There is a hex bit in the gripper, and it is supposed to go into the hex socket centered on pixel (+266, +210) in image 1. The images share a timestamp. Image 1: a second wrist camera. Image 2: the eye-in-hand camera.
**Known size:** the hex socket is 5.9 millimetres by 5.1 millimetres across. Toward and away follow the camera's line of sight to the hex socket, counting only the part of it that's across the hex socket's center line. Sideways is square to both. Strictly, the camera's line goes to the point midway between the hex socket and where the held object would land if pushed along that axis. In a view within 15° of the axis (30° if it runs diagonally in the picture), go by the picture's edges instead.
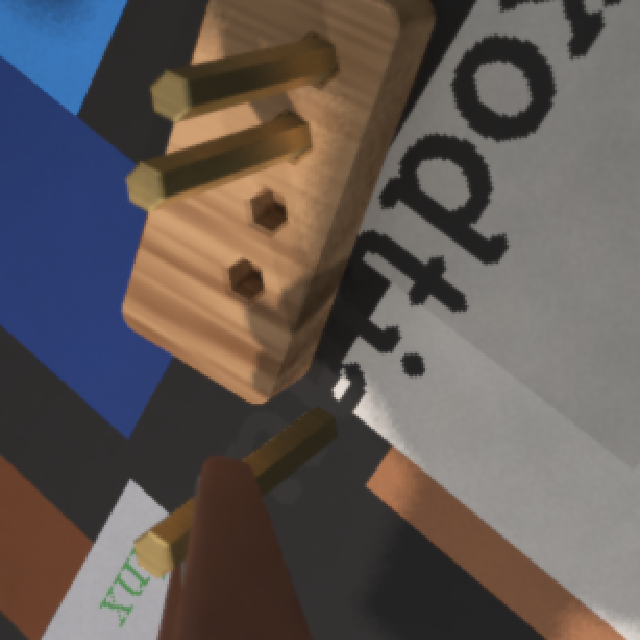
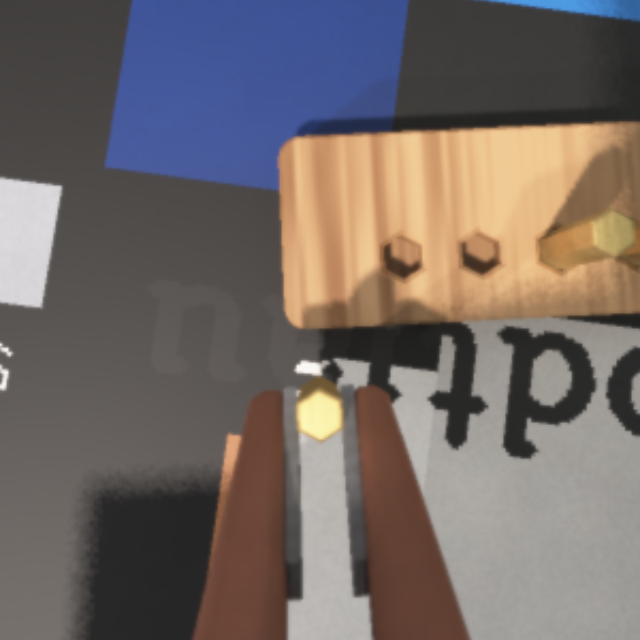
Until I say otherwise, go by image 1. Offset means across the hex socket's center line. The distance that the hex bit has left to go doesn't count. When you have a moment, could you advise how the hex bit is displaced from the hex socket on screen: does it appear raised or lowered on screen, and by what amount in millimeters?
Lowered, 27 mm

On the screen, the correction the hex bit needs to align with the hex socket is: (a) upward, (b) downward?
(a) upward

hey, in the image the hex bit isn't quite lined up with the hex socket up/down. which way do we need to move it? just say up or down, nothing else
up
